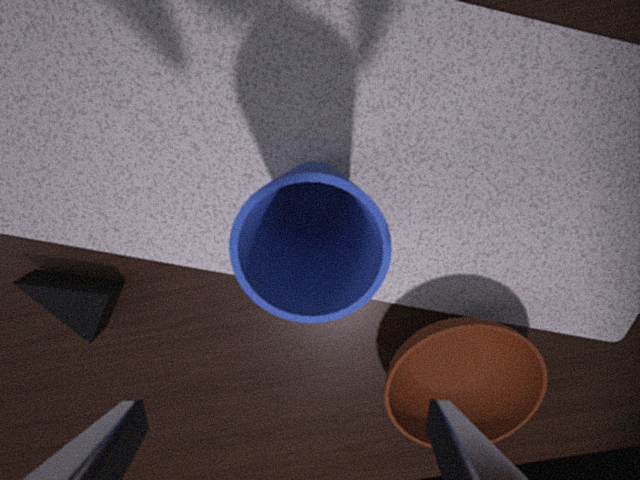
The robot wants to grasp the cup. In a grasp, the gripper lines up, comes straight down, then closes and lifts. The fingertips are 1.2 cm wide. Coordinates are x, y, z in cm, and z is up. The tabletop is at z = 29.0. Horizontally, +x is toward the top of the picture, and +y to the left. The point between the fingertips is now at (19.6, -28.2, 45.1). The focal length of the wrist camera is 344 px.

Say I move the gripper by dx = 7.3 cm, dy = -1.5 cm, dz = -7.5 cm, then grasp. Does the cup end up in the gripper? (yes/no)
no
